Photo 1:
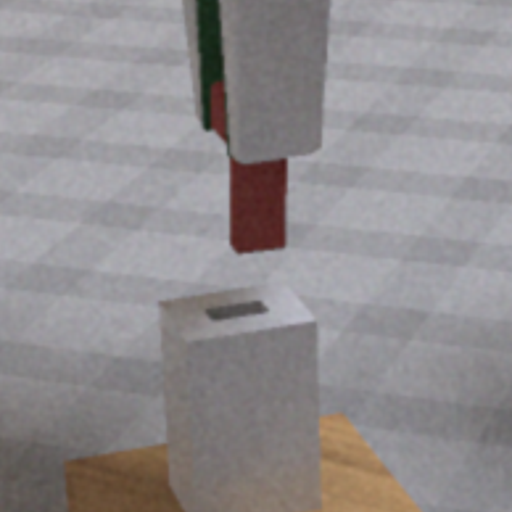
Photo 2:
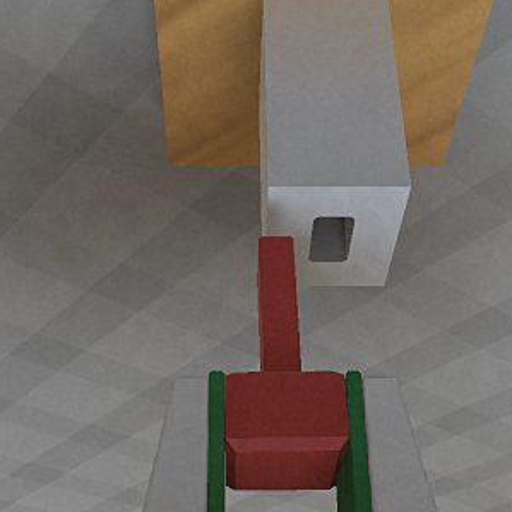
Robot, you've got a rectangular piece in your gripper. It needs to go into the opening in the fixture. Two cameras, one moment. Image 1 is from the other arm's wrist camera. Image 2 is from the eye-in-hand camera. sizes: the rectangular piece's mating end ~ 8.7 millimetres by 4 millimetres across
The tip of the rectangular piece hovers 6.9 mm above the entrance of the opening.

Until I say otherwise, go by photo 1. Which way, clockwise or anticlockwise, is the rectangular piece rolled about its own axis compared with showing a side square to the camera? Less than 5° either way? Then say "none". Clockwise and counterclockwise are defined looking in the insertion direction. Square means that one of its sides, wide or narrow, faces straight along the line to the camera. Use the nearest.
Anticlockwise
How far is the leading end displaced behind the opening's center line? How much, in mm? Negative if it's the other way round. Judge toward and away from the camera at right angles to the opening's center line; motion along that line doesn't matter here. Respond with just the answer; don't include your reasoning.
9
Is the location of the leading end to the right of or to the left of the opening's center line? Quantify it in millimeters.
Right, 4 mm
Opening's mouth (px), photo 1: x=236, y=310
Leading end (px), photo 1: x=258, y=248
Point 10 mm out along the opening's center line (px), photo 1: x=234, y=253
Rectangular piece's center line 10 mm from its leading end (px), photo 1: x=258, y=191
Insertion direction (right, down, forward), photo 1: [0.05, 0.90, 0.42]
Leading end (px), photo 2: x=274, y=256
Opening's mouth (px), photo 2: x=331, y=240
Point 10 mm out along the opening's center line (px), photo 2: x=335, y=306
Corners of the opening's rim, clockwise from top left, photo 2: x=313, y=216, x=355, y=216, x=346, y=262, x=307, y=262
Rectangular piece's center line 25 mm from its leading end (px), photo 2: x=283, y=448
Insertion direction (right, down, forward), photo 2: [0.00, -0.87, 0.49]
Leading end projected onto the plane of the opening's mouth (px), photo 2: x=273, y=209
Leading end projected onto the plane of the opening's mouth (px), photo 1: x=259, y=287
